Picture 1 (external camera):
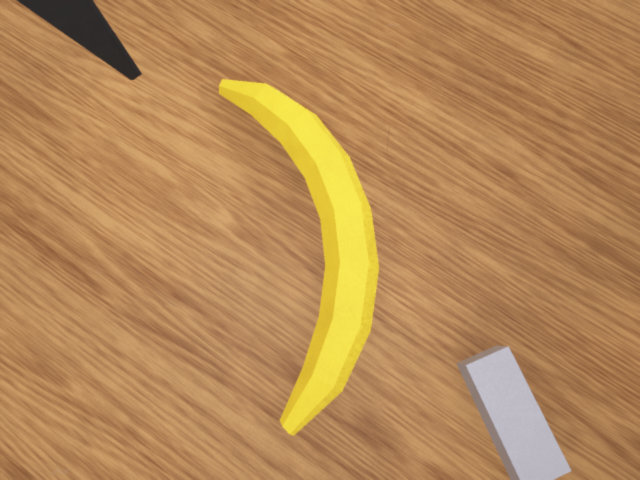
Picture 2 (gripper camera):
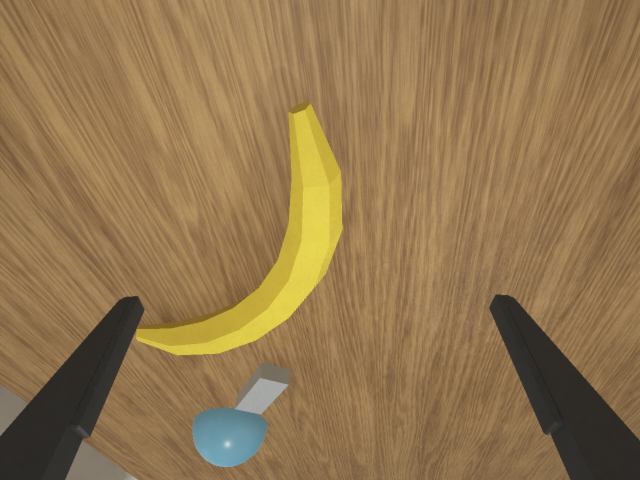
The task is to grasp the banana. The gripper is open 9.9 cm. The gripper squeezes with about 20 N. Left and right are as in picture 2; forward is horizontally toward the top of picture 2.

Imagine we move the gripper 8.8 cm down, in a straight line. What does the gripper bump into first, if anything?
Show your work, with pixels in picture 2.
Path of the gripper's tip: (317, 301) to (316, 150)
Height above the table: 8.0 cm to -0.8 cm
After 8.1 cm, a finger hits the table at (432, 153).
Answer: The table
